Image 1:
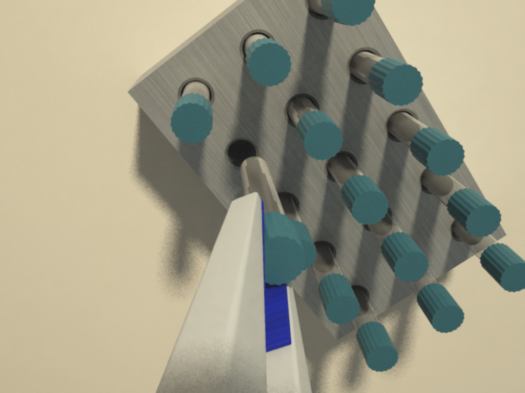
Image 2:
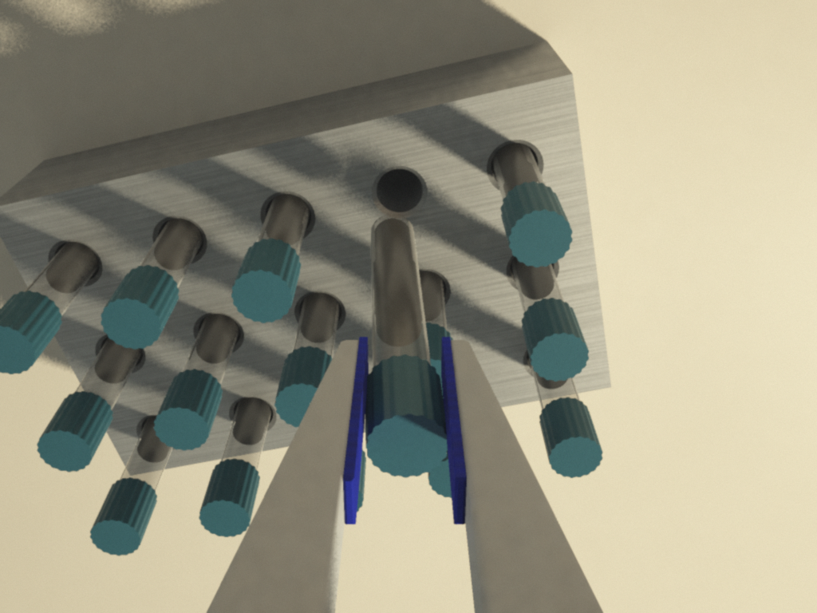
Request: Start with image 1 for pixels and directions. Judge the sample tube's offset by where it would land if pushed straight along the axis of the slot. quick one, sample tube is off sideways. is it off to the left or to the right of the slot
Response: to the right
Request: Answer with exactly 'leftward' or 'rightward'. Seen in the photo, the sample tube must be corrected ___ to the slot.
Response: leftward
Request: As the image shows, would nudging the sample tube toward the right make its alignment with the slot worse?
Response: Yes
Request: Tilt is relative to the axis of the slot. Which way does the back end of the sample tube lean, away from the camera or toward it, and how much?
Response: Toward the camera, 2.8 degrees.
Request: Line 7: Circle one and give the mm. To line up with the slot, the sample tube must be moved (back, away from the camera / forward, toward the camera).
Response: Forward, toward the camera, 0.8 mm
